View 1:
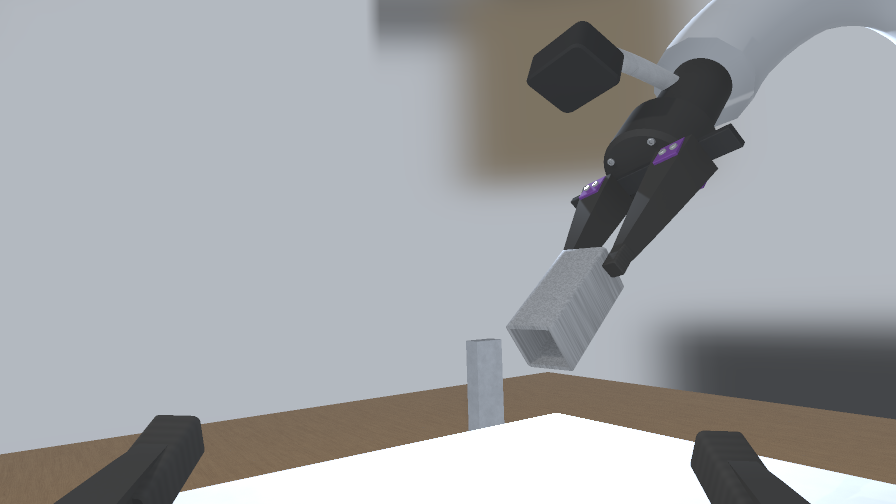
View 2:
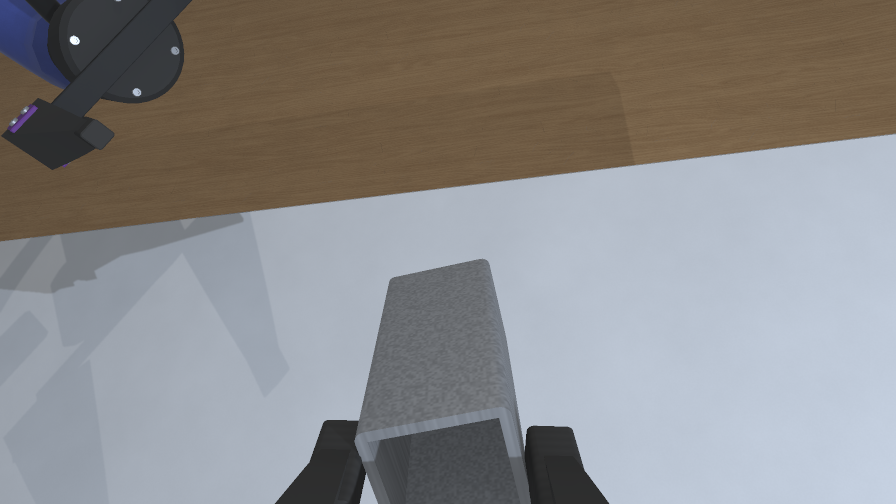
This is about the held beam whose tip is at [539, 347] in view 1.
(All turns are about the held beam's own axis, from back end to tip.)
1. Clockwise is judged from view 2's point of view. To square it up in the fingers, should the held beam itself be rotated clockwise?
Yes

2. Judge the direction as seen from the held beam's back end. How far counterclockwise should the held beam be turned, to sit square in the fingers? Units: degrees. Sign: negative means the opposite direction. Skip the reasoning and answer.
-15

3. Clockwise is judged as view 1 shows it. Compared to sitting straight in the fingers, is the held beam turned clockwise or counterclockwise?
Clockwise
